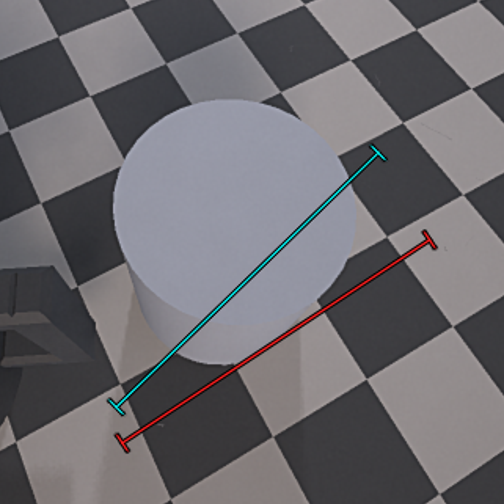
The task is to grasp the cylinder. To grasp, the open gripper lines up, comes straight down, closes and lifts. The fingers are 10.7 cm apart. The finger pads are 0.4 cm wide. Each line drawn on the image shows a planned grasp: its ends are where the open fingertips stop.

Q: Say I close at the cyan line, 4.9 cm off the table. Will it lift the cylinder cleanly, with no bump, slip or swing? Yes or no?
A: Yes
